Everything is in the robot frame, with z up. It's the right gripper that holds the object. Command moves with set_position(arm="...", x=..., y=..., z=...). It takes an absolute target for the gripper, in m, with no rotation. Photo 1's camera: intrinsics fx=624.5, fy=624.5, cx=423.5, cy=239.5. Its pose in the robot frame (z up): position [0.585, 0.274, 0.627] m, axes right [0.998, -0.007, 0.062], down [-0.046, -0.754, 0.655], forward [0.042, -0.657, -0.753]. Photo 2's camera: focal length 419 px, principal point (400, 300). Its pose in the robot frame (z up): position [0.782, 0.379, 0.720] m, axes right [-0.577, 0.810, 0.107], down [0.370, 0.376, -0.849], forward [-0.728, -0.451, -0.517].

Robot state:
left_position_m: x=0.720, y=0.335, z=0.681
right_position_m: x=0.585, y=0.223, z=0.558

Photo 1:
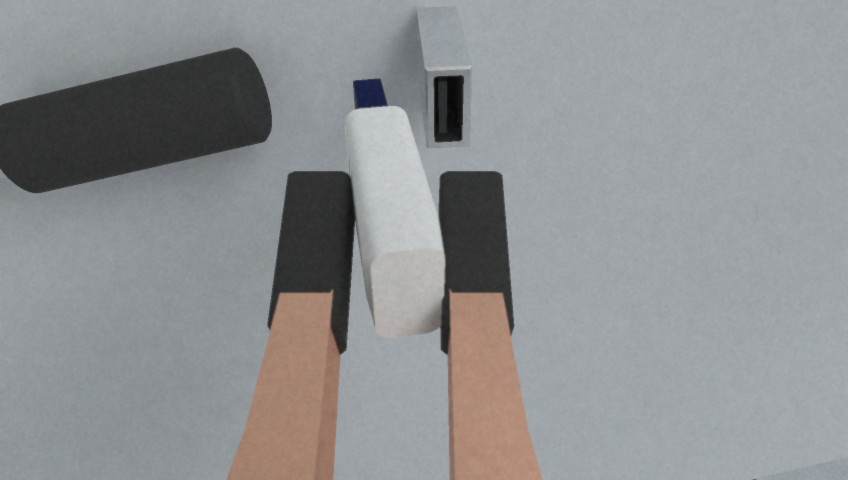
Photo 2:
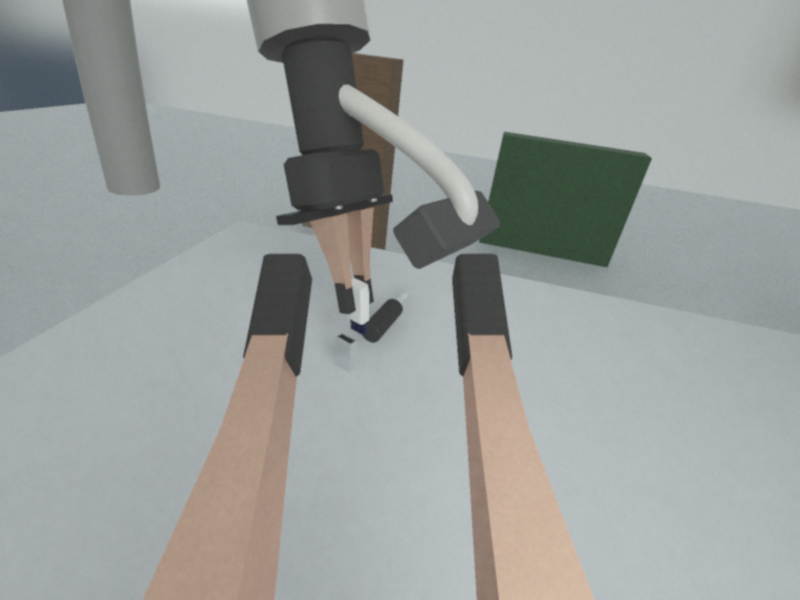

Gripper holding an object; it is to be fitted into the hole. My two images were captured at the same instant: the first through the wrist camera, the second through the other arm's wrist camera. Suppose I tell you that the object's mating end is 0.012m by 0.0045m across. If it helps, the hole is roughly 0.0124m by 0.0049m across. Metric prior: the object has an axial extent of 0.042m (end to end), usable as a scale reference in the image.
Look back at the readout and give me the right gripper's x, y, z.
x=0.585, y=0.223, z=0.558

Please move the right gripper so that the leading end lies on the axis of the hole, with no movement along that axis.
set_position(arm="right", x=0.598, y=0.223, z=0.558)
